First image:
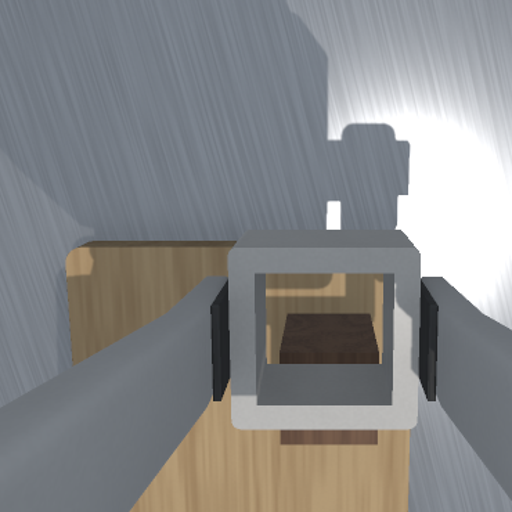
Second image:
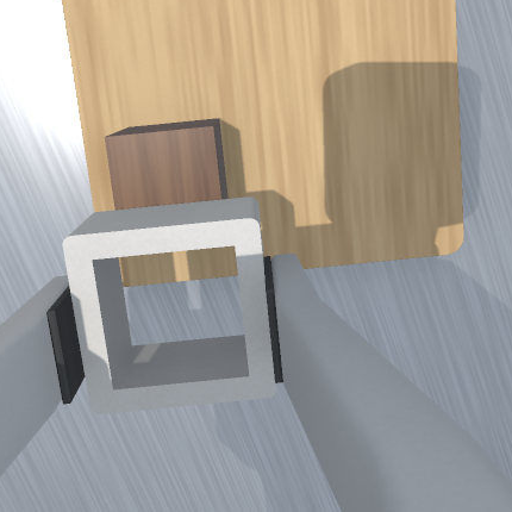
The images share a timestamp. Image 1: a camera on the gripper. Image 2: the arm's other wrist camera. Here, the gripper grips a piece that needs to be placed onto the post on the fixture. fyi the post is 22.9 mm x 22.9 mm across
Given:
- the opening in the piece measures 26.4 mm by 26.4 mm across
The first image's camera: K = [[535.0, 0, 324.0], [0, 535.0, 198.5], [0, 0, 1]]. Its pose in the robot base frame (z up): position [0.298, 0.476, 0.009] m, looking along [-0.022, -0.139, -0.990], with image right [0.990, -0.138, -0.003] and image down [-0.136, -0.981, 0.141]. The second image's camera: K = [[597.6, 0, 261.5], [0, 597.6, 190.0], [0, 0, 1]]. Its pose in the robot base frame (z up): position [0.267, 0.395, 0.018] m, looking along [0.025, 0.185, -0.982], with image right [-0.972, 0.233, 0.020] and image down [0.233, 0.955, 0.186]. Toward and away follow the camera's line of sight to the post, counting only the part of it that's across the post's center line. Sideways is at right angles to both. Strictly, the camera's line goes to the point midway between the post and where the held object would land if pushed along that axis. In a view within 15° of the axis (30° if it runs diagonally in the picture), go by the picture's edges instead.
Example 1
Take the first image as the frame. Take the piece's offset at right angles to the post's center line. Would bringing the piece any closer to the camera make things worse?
Yes

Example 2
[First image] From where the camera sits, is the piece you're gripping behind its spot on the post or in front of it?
In front

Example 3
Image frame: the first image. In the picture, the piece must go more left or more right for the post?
More right

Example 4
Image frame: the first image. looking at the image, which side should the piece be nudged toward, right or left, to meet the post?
right

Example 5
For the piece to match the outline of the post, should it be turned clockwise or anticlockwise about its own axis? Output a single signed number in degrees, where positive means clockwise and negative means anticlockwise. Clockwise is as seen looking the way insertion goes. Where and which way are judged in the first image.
0
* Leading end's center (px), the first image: (324, 308)
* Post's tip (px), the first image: (329, 399)
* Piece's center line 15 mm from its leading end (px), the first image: (324, 333)
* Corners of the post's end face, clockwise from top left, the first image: (279, 352), (379, 352), (377, 445), (280, 444)
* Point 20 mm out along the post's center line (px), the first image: (329, 451)
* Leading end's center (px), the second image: (183, 284)
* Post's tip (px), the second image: (165, 185)
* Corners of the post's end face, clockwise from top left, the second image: (104, 137), (213, 126), (225, 231), (119, 242)
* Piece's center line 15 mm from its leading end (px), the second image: (174, 311)
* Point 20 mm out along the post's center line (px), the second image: (150, 204)
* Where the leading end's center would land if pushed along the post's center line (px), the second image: (183, 283)
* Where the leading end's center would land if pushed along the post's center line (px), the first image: (324, 307)

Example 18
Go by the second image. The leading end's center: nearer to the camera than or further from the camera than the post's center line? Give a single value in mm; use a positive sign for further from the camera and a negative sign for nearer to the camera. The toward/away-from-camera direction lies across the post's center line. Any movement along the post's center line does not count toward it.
18.3
